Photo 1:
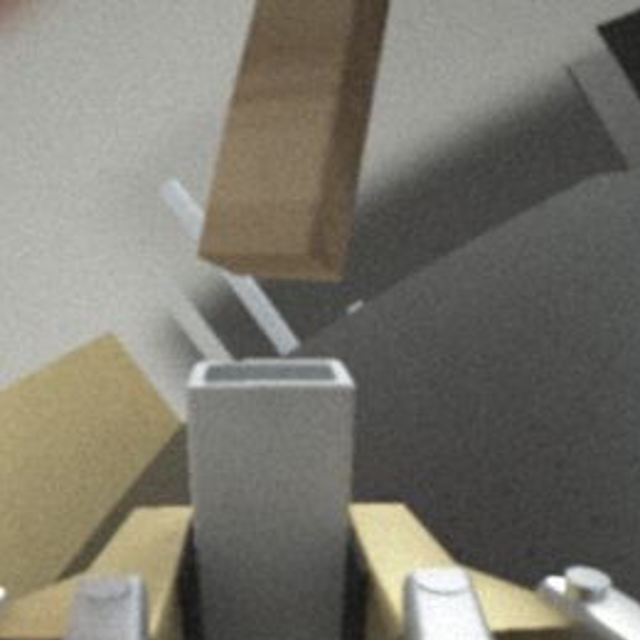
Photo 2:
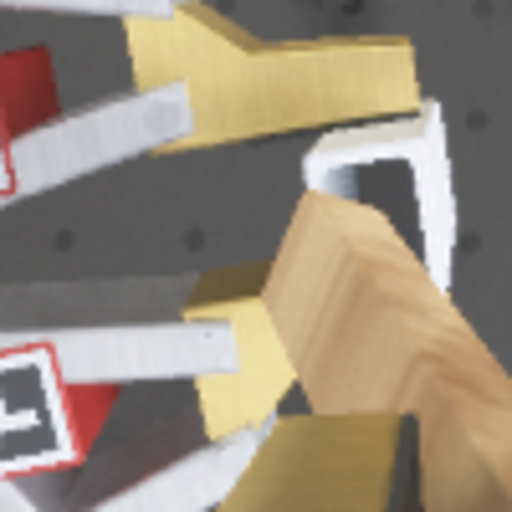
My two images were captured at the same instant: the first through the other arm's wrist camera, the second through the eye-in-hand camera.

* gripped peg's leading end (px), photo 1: (268, 266)
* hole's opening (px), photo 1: (269, 371)
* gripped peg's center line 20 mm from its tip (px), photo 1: (301, 102)
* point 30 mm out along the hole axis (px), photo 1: (268, 108)
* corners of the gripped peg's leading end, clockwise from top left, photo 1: (192, 254), (307, 254), (344, 281), (237, 277)
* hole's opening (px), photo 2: (375, 226)
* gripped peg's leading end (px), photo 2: (320, 257)
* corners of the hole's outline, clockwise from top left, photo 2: (317, 168), (412, 154), (431, 284), (339, 297)
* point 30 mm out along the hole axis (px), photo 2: (348, 295)
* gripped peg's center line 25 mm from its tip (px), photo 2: (382, 357)
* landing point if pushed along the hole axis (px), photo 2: (334, 232)
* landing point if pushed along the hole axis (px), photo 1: (269, 380)
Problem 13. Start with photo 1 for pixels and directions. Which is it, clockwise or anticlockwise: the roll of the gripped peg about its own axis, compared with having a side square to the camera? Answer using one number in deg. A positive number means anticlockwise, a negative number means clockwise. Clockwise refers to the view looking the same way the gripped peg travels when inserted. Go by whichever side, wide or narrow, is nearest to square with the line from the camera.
-32
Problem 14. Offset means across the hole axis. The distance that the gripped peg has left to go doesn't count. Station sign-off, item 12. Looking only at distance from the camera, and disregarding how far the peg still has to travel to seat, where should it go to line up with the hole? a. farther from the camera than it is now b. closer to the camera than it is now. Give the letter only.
a
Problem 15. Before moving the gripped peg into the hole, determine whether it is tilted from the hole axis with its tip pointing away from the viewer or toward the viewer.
toward
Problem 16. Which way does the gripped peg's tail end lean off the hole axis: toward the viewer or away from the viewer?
away
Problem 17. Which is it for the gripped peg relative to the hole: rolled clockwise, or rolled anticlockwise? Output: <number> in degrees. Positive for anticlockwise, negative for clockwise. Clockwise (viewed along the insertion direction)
-32
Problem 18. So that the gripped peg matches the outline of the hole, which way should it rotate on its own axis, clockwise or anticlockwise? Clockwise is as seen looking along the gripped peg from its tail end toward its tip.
anticlockwise
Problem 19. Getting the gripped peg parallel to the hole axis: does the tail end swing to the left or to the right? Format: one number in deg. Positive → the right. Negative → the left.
-10
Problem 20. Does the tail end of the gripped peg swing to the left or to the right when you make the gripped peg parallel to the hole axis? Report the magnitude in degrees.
left, 10 degrees
